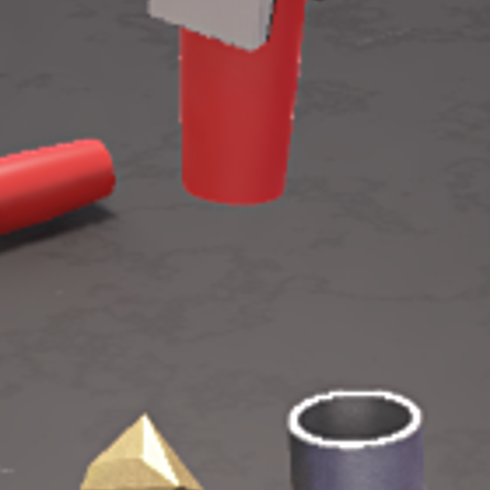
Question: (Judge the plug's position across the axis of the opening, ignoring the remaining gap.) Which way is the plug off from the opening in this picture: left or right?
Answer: left
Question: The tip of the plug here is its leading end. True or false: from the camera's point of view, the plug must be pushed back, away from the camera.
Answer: False
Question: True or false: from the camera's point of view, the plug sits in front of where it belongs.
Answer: False
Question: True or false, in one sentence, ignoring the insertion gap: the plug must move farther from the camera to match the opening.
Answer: False, it must not move farther from the camera.
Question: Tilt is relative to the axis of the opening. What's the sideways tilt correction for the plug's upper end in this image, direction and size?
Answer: Left, 6°
